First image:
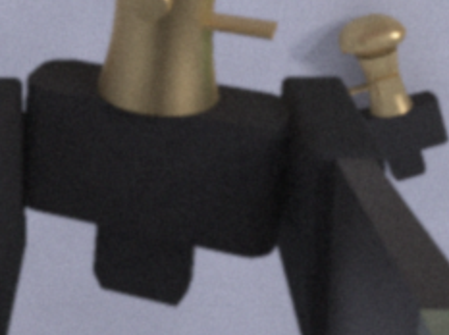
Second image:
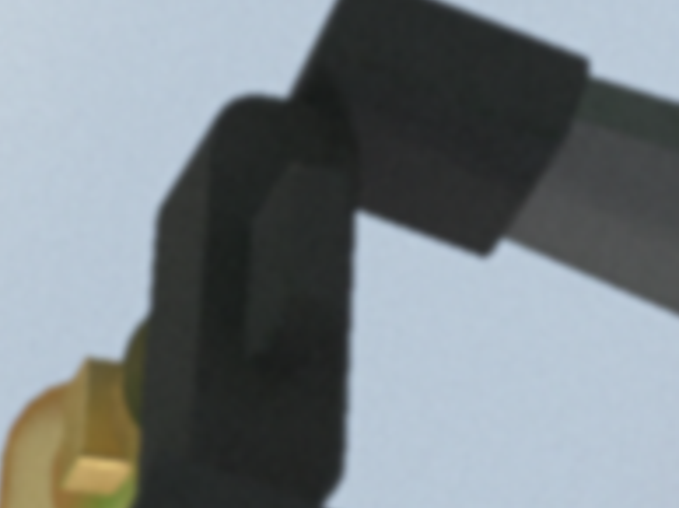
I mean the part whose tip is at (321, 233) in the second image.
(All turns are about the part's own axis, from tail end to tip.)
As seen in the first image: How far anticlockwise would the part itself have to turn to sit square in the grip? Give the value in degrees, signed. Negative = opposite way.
16
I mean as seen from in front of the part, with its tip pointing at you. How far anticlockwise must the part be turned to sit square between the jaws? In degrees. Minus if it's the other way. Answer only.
-16
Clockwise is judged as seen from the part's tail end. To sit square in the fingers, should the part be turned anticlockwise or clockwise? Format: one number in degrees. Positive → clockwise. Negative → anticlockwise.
-16
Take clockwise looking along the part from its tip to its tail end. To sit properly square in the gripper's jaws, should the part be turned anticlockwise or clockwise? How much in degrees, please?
clockwise, 16 degrees
